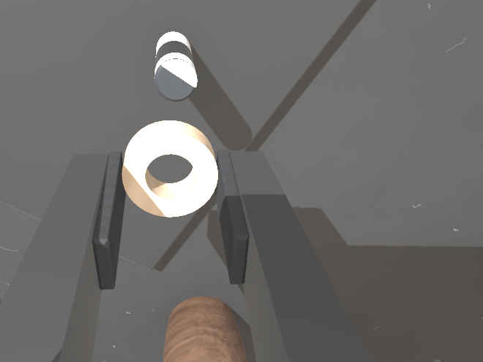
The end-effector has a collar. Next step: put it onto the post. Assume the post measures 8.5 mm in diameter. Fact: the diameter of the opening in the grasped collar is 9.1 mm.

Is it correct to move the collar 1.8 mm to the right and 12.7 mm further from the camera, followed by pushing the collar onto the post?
No. That move goes the wrong way. Shift the collar 1.8 mm to the right and 12.7 mm nearer to the camera. Then push it straight on.
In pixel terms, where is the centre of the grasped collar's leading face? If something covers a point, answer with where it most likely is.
(170, 162)
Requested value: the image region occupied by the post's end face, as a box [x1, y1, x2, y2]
[157, 62, 194, 99]
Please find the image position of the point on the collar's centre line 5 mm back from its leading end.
(170, 174)
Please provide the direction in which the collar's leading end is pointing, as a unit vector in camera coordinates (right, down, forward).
[-0.09, -0.52, 0.85]
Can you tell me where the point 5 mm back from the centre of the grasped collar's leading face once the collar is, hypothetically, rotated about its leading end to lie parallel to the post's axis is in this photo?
(170, 174)
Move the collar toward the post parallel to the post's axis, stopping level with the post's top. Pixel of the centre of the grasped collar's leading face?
(169, 141)
